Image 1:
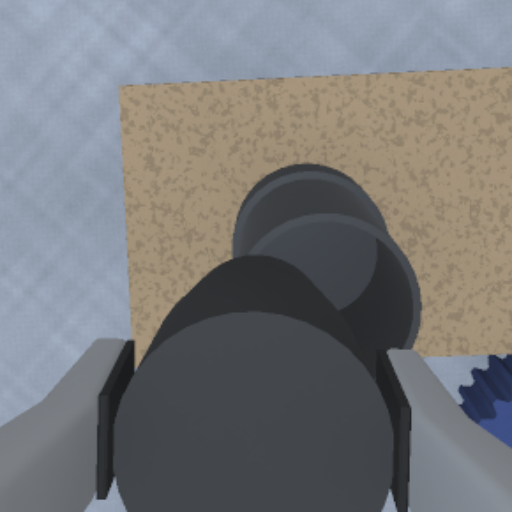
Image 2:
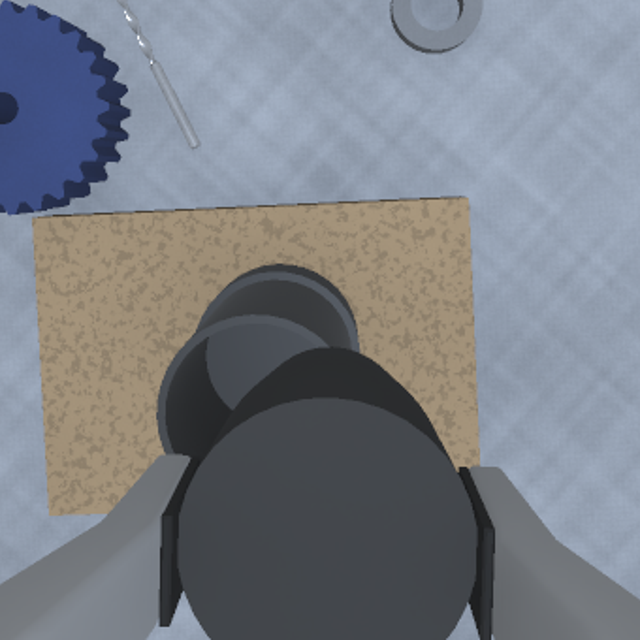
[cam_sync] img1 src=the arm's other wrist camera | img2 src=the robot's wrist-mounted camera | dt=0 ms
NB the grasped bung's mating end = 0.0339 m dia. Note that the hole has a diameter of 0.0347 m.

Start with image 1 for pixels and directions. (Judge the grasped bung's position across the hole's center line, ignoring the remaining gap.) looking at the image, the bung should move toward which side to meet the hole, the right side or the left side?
the right side
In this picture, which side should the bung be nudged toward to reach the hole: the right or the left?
It should be nudged toward the right.
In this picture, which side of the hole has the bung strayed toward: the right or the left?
It has strayed toward the left.
